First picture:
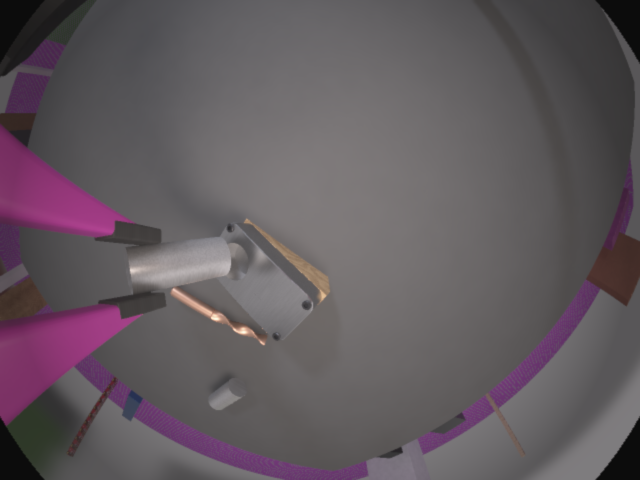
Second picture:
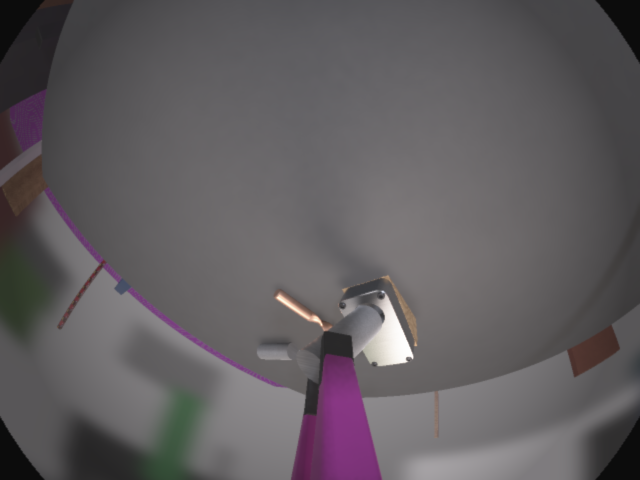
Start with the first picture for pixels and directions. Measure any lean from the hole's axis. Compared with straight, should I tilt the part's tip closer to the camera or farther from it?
Farther from the camera.

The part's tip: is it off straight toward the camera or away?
Toward, by 19°.

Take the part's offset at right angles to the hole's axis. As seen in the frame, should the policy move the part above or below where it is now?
Below

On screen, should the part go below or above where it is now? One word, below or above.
below

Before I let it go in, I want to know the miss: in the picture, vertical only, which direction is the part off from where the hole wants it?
Up
